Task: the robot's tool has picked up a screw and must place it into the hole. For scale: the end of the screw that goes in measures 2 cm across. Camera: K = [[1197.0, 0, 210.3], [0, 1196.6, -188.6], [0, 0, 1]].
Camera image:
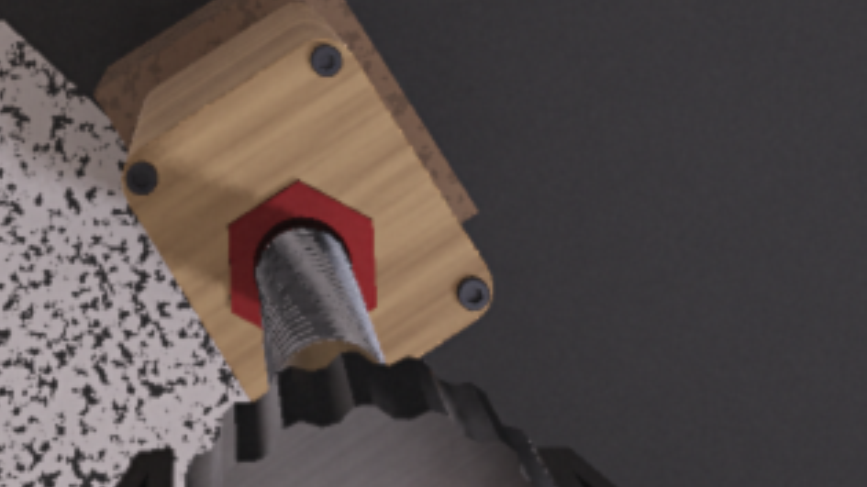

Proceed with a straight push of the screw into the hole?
Yes. It's lined up and straight, so slide it straight in.
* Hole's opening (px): (302, 267)
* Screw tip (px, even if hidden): (303, 274)
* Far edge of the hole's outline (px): (313, 316)
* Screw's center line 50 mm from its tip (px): (326, 373)
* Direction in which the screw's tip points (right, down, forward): [0.00, 0.06, 1.00]
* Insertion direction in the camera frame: [0.00, 0.06, 1.00]
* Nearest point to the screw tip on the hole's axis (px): (303, 272)
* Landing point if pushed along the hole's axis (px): (302, 268)
